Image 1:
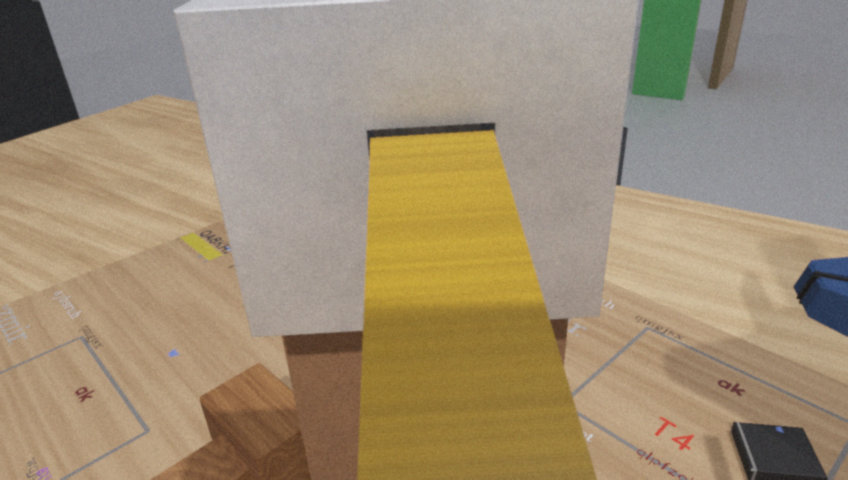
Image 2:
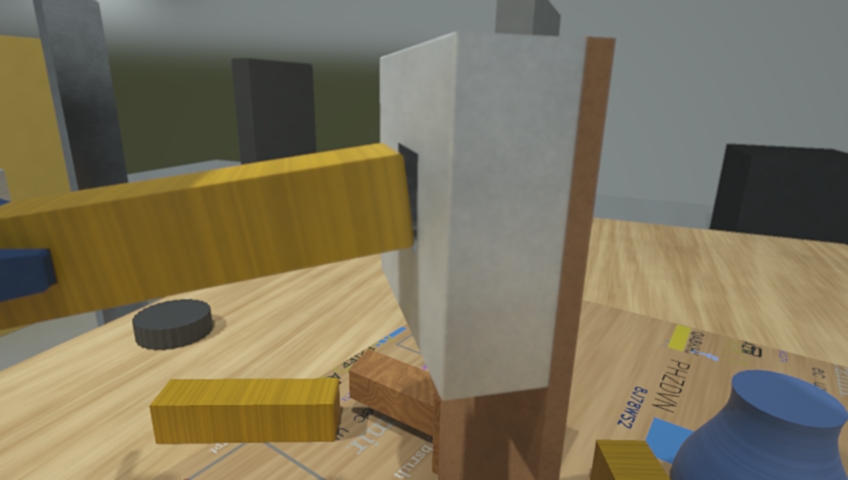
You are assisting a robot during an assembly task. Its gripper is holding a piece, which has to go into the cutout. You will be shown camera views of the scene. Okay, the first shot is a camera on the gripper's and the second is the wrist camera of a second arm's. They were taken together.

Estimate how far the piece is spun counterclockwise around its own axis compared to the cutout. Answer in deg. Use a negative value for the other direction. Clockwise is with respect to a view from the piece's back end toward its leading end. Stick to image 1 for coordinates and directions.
0
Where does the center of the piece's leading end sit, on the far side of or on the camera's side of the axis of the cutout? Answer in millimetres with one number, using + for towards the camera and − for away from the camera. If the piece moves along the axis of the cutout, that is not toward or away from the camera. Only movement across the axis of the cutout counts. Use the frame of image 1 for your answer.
1.1
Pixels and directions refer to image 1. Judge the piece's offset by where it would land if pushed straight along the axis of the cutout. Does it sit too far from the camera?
No.
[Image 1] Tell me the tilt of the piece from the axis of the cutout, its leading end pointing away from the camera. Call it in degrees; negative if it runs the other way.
-8
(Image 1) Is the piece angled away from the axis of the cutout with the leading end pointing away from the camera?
no
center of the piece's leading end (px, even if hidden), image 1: (433, 183)
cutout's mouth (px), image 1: (433, 185)
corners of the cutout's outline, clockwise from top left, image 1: (366, 130), (495, 122), (494, 234), (377, 241)
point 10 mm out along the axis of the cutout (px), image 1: (436, 206)
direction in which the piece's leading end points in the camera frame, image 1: [-0.04, -0.62, 0.79]
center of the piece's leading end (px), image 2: (400, 191)
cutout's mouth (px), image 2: (406, 195)
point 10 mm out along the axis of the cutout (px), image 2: (369, 196)
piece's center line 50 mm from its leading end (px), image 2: (204, 226)
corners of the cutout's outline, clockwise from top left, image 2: (397, 142), (418, 153), (416, 256), (397, 228)
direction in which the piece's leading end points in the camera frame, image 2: [0.96, -0.19, 0.19]
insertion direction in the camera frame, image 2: [0.97, -0.05, 0.23]
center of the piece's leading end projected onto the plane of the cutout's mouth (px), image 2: (406, 191)
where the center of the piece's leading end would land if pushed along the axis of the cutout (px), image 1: (433, 180)
